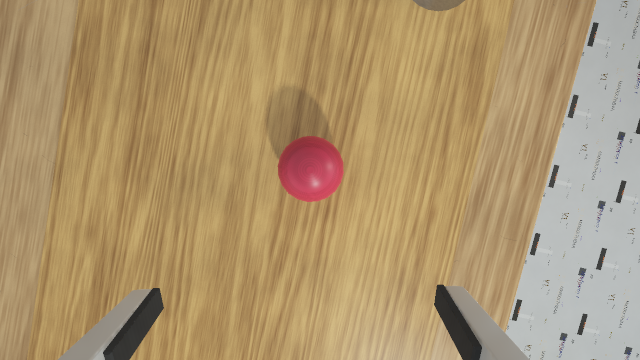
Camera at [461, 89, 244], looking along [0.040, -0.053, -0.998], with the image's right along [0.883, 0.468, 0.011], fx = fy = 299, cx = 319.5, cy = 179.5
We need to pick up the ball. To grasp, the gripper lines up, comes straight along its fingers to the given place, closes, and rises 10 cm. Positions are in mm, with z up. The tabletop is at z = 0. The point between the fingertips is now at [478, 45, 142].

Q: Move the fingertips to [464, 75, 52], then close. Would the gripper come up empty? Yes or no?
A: Yes

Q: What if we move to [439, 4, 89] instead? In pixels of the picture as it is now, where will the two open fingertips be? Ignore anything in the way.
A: [114, 284] and [295, 282]

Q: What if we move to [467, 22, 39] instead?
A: [211, 249] and [347, 248]

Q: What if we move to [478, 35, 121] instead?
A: [178, 293] and [403, 291]

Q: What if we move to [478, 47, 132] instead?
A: [178, 280] and [427, 277]
